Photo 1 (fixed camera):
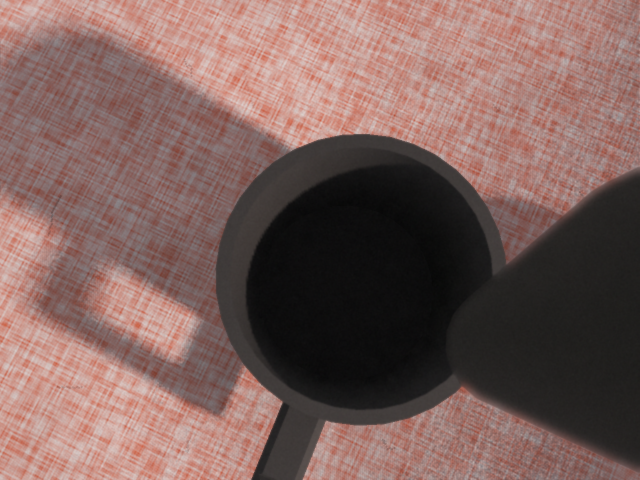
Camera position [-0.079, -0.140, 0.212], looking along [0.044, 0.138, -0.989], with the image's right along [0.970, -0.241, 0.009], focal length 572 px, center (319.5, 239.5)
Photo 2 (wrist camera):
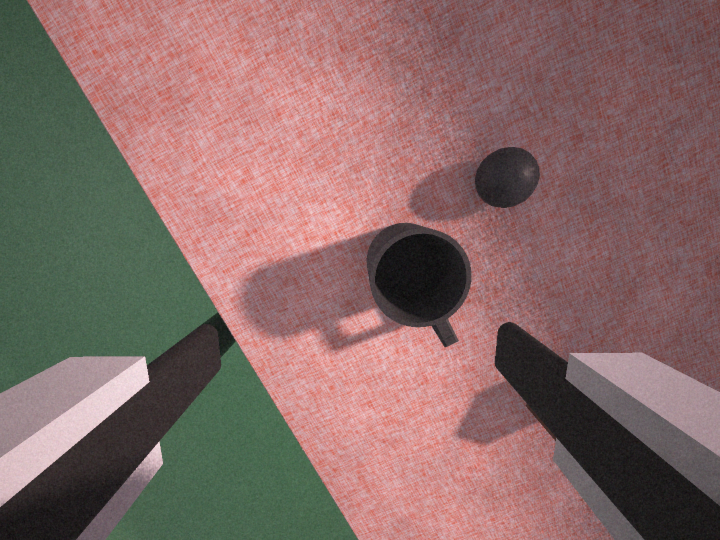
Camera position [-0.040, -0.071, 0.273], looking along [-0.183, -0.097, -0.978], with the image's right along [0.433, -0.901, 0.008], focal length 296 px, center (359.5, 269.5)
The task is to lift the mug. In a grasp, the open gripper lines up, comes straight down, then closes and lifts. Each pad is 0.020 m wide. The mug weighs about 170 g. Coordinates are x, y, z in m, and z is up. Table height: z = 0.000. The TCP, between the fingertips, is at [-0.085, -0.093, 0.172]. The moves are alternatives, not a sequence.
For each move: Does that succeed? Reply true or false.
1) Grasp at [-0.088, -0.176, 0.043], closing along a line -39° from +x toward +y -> true
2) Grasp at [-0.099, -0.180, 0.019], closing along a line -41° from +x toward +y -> true
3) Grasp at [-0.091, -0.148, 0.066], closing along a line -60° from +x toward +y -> false
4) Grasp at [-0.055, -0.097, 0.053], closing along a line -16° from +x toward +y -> false
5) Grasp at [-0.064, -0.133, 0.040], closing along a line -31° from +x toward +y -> true
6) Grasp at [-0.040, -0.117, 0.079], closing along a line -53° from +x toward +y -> false
